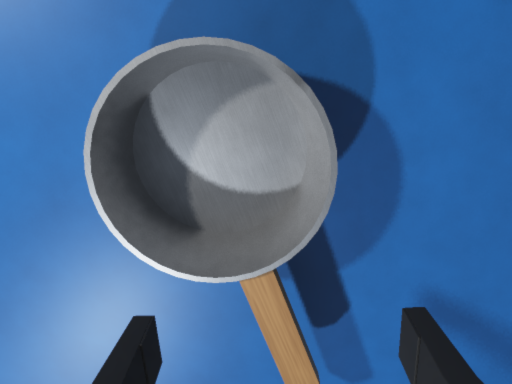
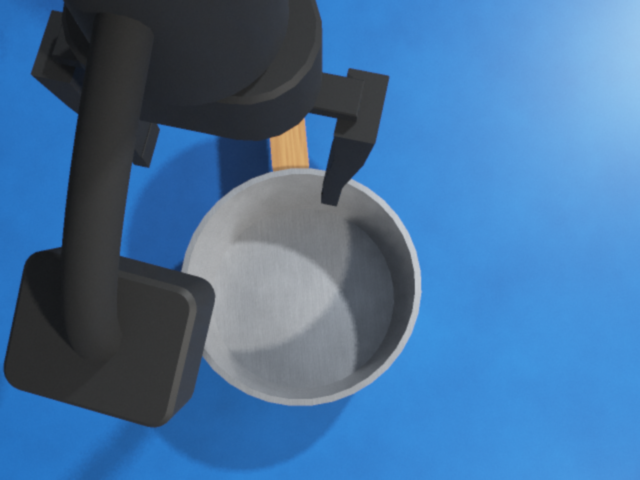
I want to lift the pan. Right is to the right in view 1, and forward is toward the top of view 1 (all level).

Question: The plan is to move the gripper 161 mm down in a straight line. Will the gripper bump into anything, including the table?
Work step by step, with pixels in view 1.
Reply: Path of the gripper's tip: (278, 335) to (271, 186)
Height above the table: 145 mm to -16 mm
After 142 mm, a finger hits the pan at (209, 185).
Answer: Yes.
